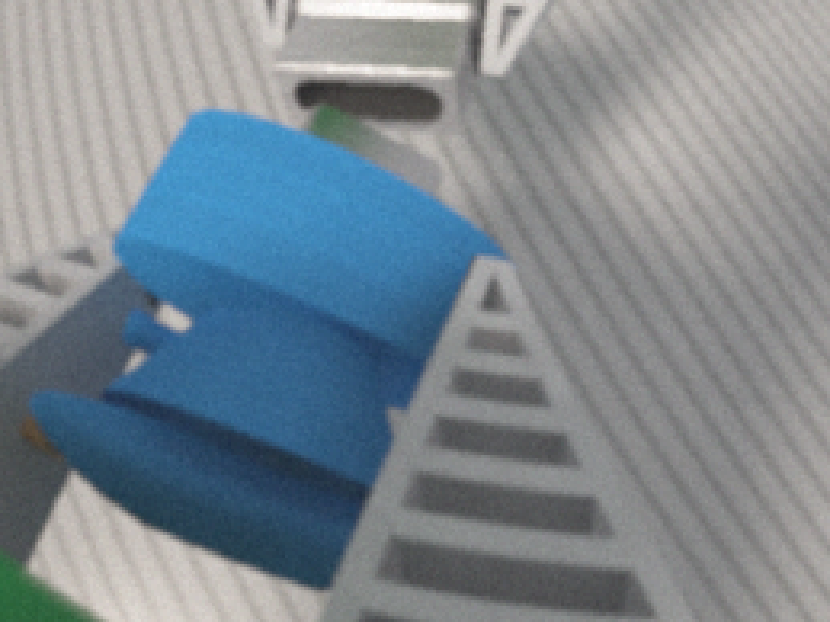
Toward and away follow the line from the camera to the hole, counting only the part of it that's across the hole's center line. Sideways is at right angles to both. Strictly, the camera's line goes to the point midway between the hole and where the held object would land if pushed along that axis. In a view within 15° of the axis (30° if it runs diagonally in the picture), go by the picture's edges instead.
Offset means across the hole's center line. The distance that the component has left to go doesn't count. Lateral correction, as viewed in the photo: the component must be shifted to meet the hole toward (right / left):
Left

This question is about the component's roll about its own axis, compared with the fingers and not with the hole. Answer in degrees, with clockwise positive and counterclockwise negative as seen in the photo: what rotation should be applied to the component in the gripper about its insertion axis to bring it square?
-30°

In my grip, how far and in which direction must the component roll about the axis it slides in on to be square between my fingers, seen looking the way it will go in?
30° counterclockwise

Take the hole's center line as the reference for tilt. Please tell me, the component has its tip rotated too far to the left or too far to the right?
Too far to the right.

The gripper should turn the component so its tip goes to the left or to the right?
So the tip goes to the left.

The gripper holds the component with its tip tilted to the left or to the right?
The tip is tilted to the right.

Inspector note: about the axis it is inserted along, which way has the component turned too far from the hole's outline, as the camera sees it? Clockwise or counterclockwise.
clockwise

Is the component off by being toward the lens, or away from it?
Toward the lens, 6 mm.

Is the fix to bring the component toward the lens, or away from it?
Away from the lens, 6 mm.
